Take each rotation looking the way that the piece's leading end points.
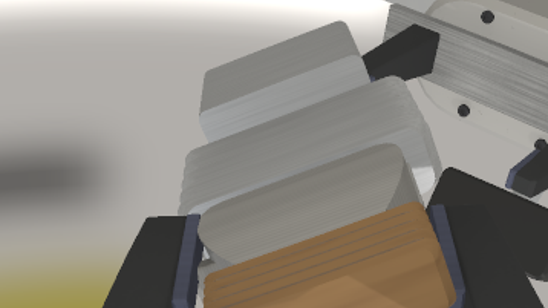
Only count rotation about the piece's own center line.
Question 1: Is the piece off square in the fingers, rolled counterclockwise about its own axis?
Yes
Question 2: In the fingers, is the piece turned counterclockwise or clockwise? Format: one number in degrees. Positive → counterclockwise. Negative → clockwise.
18.2
